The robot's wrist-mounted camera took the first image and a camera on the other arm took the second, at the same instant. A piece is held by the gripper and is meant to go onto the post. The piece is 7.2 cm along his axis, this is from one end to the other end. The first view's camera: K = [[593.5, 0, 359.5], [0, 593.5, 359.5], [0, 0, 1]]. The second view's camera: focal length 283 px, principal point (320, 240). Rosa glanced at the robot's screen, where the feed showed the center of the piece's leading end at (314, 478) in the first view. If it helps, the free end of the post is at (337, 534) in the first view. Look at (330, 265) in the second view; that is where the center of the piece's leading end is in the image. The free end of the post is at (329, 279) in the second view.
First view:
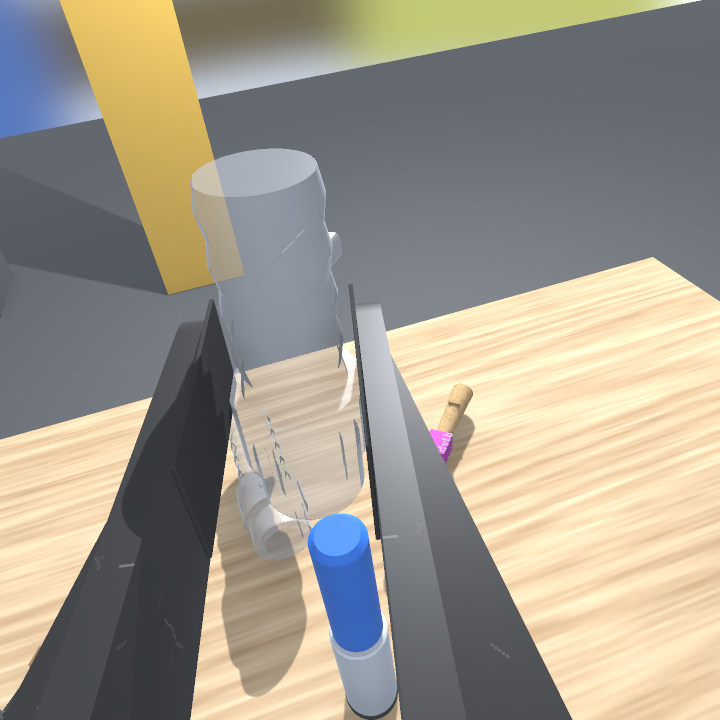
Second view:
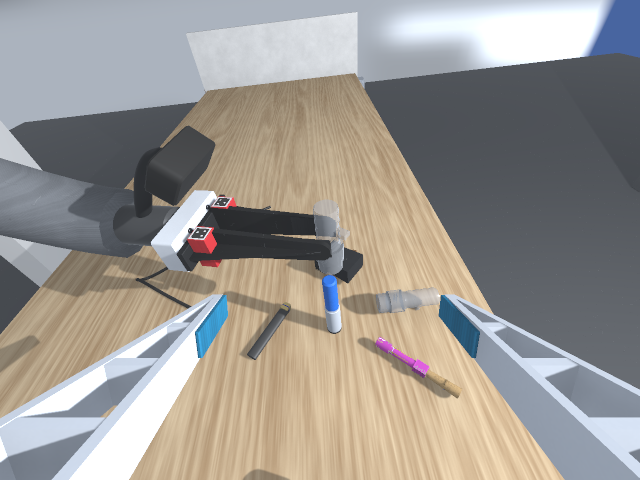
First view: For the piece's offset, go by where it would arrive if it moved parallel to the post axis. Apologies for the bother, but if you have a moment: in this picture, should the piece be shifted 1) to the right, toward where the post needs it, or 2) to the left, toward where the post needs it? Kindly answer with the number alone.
1

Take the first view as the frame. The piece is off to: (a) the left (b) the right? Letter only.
a

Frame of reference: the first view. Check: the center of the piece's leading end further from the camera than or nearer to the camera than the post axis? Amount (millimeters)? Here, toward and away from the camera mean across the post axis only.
Further, 3.0 mm

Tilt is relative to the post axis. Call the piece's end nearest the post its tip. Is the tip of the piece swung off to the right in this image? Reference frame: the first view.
No.

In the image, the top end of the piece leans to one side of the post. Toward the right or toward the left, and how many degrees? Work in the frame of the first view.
Toward the right, 1.6°

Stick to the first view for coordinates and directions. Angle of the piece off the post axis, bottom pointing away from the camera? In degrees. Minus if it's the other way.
-0.6
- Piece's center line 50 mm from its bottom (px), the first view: (278, 293)
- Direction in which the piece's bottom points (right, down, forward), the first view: [0.08, 0.78, 0.62]
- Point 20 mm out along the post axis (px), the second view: (327, 266)
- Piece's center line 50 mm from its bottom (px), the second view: (327, 227)
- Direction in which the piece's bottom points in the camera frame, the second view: [0.08, 0.71, 0.70]
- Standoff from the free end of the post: 18.9 mm
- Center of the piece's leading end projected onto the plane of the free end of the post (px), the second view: (332, 278)
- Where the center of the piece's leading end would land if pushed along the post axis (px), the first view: (325, 527)

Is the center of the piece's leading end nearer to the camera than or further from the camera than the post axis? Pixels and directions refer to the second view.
Further
